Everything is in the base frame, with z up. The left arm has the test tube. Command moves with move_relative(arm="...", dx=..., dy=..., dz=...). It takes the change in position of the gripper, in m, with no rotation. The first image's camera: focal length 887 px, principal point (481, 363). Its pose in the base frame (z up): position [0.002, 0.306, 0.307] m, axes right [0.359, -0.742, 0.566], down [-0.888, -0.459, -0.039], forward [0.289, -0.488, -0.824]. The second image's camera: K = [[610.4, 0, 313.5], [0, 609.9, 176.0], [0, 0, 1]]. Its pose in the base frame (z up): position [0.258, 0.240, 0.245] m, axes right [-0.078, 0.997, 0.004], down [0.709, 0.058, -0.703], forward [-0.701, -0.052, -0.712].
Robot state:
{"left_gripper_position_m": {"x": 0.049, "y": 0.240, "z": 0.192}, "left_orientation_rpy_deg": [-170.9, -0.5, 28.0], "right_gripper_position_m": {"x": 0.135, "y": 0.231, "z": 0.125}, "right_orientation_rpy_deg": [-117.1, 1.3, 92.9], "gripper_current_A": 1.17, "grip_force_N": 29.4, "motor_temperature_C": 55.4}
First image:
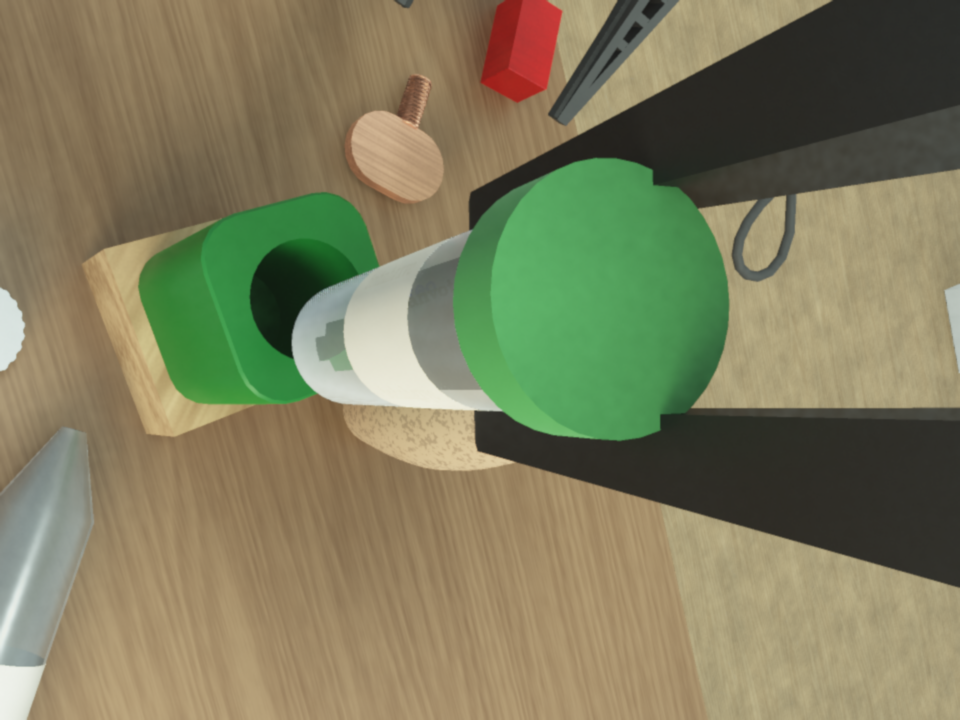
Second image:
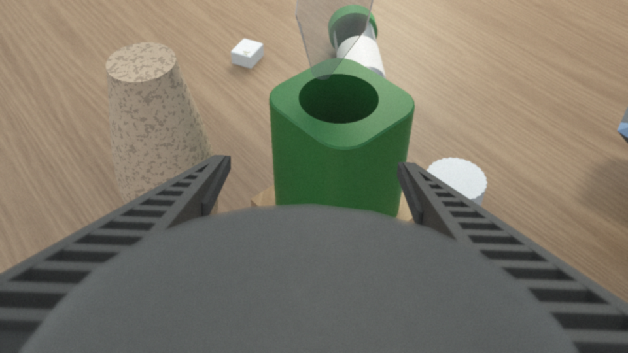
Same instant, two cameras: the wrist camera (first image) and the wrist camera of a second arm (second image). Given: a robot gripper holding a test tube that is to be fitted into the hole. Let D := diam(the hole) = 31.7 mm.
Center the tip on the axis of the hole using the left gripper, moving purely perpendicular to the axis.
move_relative(arm="left", dx=0.010, dy=0.008, dz=0.000)
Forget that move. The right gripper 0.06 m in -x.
move_relative(arm="right", dx=-0.060, dy=0.000, dz=0.000)
